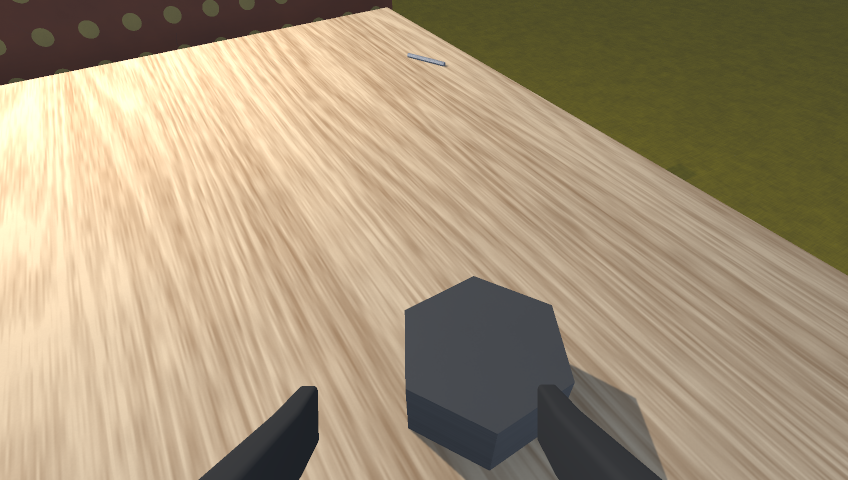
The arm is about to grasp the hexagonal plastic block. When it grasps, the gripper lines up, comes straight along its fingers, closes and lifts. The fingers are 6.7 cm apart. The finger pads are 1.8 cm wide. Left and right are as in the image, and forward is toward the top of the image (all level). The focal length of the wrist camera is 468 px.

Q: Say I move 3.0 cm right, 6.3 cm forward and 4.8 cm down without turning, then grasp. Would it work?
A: No.

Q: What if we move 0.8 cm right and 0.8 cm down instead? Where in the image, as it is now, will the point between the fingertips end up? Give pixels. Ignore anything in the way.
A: (451, 427)

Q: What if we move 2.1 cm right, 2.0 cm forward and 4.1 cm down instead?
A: (479, 412)

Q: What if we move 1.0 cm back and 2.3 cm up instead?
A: (427, 408)

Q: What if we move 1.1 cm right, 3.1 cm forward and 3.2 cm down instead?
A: (455, 376)

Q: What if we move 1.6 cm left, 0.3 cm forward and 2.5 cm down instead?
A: (382, 439)

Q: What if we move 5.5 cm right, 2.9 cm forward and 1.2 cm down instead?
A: (576, 351)

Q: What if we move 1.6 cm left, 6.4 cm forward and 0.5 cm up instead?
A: (386, 253)
